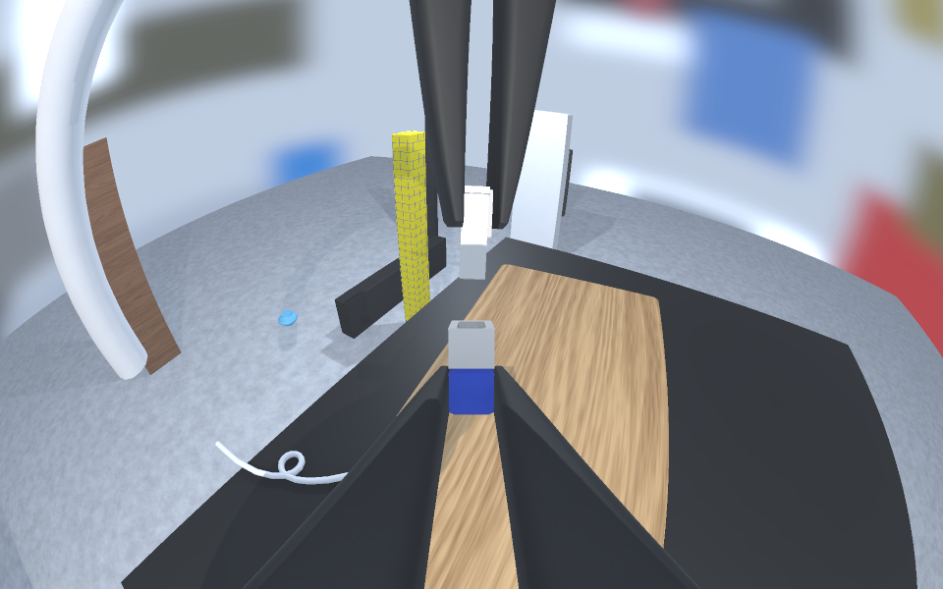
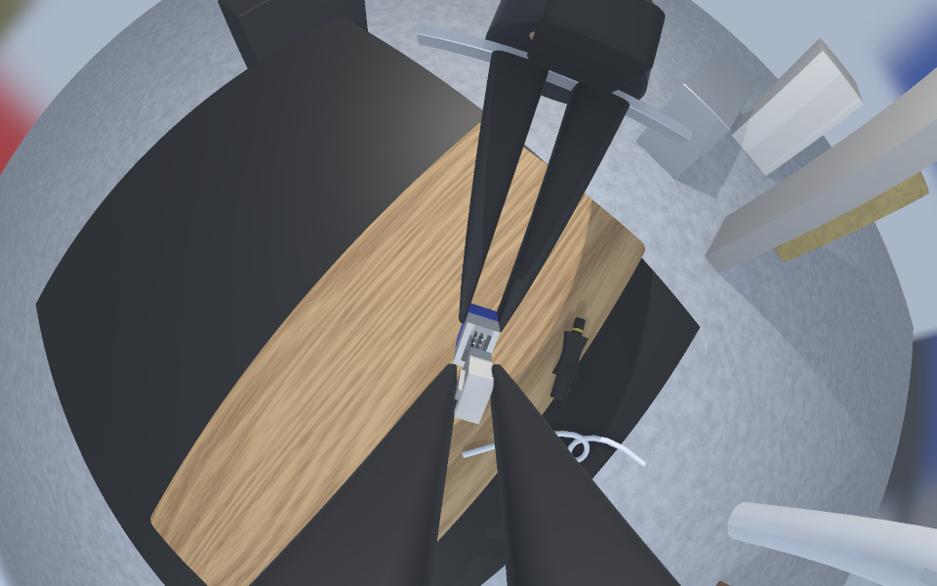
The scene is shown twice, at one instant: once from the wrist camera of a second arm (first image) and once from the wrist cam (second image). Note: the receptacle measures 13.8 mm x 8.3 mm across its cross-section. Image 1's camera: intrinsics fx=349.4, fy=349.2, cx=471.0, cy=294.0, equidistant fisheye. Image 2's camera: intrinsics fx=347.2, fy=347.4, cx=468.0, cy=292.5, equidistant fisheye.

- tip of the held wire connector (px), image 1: [472, 276]
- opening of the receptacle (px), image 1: [471, 324]
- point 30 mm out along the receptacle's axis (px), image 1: [471, 226]
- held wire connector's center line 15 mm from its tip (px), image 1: [474, 227]
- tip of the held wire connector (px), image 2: [475, 366]
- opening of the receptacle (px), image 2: [476, 348]
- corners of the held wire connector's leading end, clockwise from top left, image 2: [470, 346], [491, 352], [479, 385], [459, 378]
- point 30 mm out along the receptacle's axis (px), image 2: [475, 388]
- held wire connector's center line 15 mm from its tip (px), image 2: [474, 382]
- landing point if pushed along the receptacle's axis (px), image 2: [475, 348]
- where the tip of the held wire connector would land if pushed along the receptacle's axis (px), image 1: [472, 323]

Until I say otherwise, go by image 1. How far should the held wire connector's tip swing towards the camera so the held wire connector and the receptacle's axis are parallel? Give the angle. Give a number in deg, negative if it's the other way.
6.7

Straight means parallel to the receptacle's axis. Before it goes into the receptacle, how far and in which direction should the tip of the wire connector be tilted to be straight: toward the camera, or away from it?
6.7° toward the camera

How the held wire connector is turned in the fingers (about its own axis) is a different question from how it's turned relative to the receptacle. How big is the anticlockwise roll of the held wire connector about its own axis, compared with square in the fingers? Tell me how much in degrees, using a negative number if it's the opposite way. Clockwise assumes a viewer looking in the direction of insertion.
-17.8

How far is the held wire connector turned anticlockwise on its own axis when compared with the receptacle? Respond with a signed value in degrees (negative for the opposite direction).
0.0

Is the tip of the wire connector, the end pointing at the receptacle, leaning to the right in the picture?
No

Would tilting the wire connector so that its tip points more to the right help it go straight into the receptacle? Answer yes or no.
yes

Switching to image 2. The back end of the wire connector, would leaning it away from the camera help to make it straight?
Yes
